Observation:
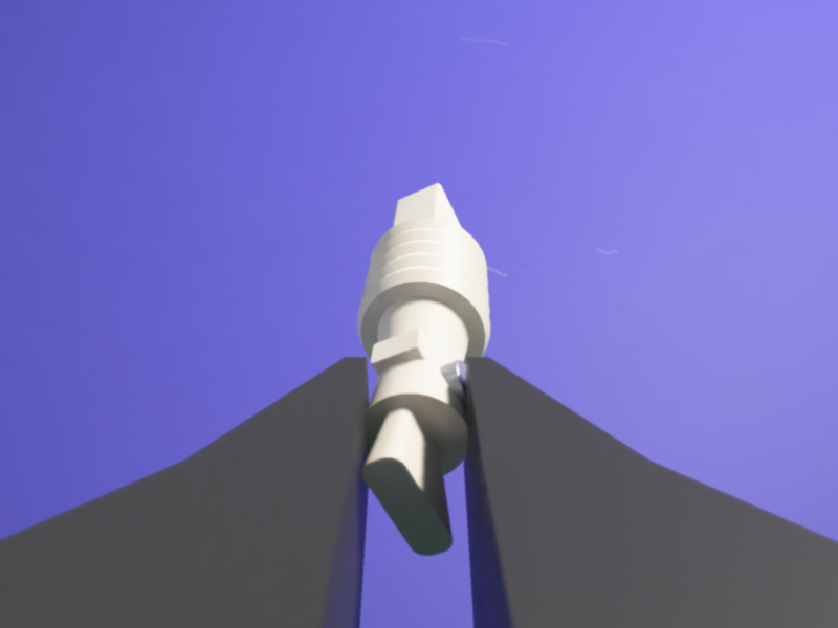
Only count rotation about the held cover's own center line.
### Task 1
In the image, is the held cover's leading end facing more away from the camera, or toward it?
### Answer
Away

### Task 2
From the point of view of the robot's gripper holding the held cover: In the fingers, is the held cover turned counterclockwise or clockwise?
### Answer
Counterclockwise

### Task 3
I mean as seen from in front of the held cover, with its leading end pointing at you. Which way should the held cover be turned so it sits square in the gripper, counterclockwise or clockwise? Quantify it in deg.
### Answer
25.7° counterclockwise

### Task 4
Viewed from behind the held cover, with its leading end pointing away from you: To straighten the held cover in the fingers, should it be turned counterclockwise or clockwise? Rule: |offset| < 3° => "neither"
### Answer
Clockwise

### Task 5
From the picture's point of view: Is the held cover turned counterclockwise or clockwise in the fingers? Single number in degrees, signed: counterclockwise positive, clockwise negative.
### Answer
25.7
